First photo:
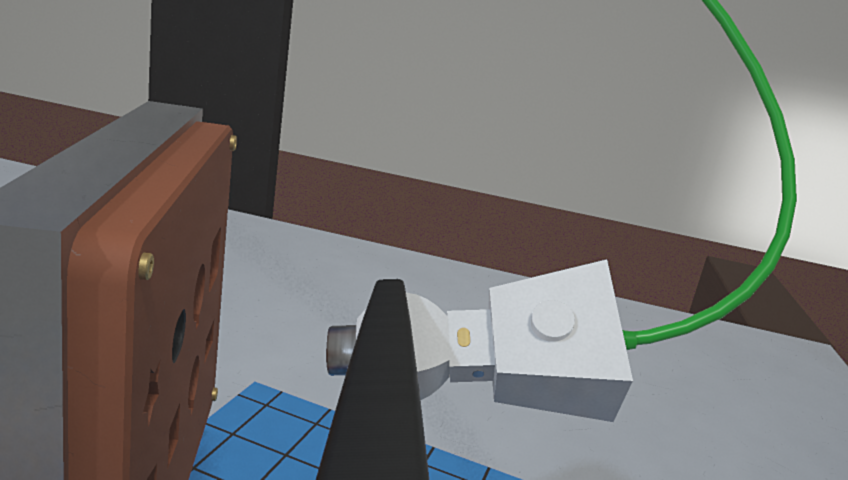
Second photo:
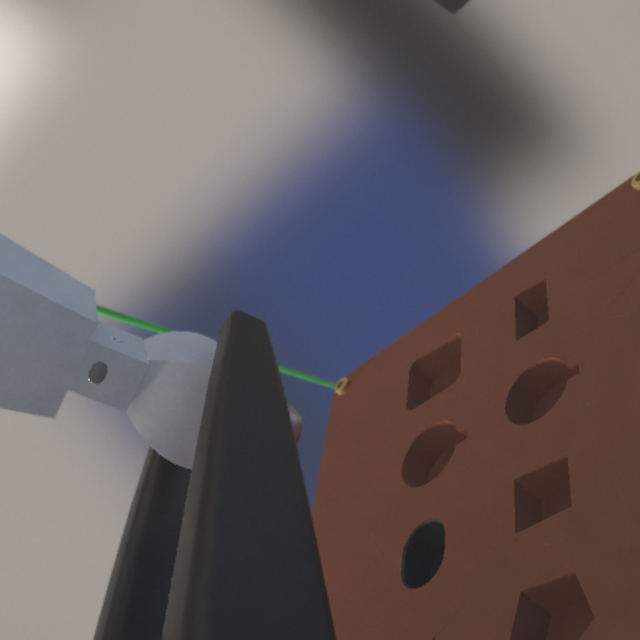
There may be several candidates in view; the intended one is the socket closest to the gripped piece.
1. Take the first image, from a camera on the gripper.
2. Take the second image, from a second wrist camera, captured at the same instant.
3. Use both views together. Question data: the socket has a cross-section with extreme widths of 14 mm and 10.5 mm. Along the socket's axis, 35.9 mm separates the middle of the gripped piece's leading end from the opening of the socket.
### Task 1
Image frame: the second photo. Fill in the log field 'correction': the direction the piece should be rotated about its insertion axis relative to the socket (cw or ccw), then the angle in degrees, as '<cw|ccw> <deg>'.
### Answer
cw 34
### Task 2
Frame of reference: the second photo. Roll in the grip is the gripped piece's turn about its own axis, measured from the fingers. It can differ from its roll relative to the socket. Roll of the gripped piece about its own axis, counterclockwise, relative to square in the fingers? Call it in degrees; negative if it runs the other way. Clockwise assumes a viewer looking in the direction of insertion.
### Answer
+22
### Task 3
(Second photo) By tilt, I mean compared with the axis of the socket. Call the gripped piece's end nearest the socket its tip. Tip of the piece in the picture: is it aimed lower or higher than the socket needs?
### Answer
higher
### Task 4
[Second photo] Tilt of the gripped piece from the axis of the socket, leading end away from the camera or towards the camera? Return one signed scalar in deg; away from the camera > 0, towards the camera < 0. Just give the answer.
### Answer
-3
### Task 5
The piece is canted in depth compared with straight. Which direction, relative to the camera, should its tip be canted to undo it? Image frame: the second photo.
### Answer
Away from the camera
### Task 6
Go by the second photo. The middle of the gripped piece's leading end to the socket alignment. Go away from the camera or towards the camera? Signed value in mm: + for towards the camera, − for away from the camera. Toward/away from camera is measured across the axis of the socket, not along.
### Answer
+0.5
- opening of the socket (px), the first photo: x=179, y=335
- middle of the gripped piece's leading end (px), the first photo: x=329, y=350
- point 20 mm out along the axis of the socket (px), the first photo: x=264, y=343
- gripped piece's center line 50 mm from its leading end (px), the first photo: x=529, y=343
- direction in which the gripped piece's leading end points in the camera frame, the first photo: [-1.00, 0.04, 0.02]
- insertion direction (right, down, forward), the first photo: [-0.98, -0.12, -0.16]
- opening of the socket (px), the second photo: x=422, y=552
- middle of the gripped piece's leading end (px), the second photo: x=287, y=434
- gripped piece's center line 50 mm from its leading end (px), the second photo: x=24, y=329
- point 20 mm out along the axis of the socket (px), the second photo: x=344, y=496
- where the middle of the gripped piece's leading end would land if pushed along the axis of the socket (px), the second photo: x=430, y=538
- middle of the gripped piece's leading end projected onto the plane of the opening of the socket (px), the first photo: x=181, y=337
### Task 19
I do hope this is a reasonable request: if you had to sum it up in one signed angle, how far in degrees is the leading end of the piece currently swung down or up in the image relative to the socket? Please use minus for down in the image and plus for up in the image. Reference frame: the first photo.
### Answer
-7°
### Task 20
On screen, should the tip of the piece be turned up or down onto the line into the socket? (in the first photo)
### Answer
up
